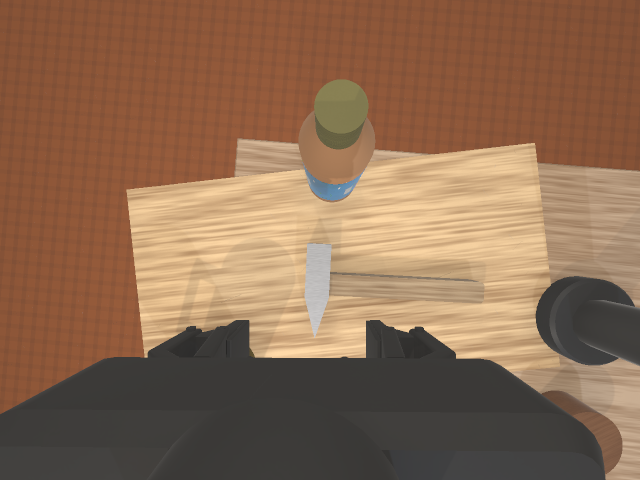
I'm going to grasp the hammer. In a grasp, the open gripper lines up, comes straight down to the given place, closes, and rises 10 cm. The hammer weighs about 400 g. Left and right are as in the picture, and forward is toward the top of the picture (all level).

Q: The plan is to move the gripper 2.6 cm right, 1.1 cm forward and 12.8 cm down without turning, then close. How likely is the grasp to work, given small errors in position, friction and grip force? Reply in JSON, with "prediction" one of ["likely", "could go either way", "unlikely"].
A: {"prediction": "unlikely"}
